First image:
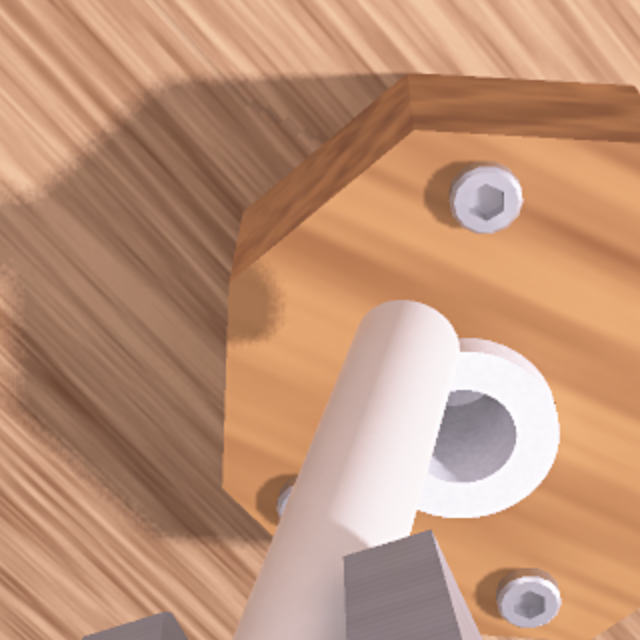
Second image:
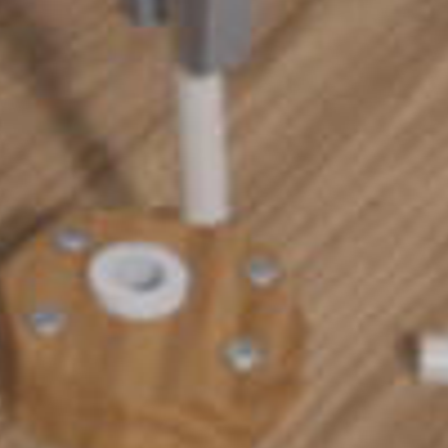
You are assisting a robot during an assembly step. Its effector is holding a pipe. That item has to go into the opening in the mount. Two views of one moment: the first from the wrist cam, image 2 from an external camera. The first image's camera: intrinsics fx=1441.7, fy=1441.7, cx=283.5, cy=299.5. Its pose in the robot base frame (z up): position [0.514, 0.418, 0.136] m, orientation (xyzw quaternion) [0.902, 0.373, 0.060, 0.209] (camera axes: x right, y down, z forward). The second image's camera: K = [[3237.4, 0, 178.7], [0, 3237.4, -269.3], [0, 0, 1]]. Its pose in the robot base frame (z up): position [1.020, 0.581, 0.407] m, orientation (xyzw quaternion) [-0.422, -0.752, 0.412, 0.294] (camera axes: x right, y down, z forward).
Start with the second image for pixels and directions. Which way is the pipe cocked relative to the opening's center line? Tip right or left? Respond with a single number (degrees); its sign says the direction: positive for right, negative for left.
+9
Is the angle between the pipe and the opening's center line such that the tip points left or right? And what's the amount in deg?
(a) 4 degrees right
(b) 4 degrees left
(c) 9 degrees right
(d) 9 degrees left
c
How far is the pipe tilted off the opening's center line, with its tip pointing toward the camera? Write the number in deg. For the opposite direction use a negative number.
+9
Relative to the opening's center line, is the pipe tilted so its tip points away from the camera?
no
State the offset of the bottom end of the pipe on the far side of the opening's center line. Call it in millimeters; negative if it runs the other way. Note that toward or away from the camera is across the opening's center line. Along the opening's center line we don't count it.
+10.6
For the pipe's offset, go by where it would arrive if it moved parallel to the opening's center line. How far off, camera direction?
10.6 mm too far from the camera.
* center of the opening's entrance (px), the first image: (462, 437)
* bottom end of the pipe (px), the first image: (407, 345)
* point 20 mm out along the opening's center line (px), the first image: (477, 556)
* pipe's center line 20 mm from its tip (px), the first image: (361, 480)
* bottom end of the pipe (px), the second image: (203, 213)
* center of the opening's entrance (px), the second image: (138, 274)
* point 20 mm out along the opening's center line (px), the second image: (147, 191)
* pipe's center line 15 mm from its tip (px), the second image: (199, 143)
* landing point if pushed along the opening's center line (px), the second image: (199, 246)
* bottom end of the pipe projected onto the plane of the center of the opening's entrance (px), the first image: (404, 306)
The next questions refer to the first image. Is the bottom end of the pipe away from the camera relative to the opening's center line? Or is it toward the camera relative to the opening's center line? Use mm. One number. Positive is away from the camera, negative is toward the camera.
-14.8
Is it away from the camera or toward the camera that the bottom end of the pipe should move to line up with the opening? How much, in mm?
14.8 mm away
